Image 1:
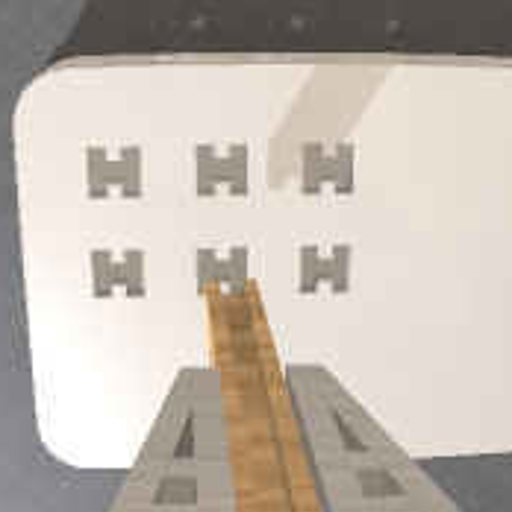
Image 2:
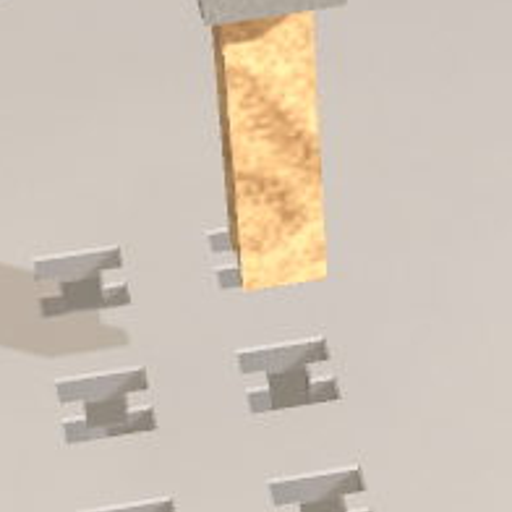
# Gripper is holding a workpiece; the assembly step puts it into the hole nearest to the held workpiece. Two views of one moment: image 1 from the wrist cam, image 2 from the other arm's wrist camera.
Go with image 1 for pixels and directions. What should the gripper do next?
It's lined up and straight, so guide it straight in.
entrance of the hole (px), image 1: (222, 271)
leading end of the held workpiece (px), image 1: (230, 303)
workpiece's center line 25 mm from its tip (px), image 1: (242, 369)
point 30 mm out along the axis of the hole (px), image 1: (234, 337)
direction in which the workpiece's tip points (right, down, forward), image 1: [0.02, -0.33, 0.94]
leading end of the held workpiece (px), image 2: (277, 259)
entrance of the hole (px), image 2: (287, 374)
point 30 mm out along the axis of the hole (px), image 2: (271, 153)
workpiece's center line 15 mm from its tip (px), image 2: (269, 143)
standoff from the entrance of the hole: 16.0 mm
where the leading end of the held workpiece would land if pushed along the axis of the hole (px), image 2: (285, 372)
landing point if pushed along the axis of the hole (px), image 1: (224, 271)
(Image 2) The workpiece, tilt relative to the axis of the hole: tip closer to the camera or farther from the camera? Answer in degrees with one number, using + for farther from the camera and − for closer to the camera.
0
